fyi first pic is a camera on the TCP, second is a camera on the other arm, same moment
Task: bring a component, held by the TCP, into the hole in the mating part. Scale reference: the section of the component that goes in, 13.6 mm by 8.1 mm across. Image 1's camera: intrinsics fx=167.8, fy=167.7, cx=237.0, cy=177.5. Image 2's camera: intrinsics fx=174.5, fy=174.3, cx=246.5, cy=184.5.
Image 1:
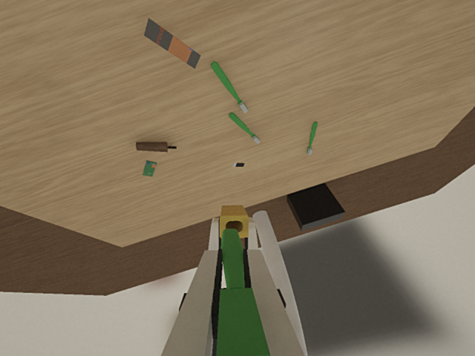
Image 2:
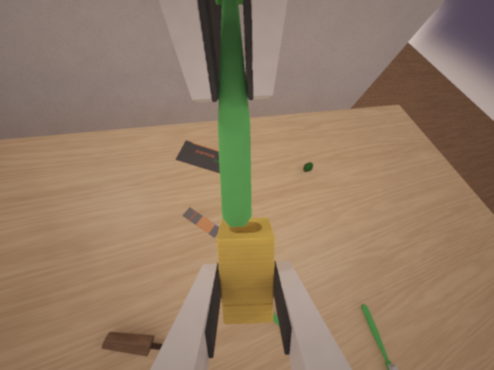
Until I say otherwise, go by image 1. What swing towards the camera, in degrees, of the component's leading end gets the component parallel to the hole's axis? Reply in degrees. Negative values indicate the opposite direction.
6
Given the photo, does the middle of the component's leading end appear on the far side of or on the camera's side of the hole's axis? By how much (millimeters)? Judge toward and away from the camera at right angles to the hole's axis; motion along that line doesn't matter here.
3.5 mm to the far side
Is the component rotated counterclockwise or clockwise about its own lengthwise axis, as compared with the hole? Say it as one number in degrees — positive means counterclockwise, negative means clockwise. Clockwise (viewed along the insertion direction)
0
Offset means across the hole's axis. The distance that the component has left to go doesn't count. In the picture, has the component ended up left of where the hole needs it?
Yes
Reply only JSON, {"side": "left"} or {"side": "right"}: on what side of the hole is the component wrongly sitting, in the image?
{"side": "left"}
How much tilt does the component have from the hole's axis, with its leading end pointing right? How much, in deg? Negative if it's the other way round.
-1
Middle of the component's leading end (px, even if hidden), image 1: (230, 232)
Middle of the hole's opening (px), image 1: (234, 226)
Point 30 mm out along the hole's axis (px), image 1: (236, 239)
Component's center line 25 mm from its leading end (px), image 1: (230, 240)
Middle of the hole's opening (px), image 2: (245, 227)
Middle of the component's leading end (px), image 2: (237, 224)
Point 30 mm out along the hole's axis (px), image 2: (243, 165)
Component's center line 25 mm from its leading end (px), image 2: (235, 170)
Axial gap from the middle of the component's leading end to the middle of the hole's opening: 3.6 mm
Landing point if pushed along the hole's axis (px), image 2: (237, 231)
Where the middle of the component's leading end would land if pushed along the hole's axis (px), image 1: (230, 231)
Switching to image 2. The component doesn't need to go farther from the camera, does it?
Yes, it does.
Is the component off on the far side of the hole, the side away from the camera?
No
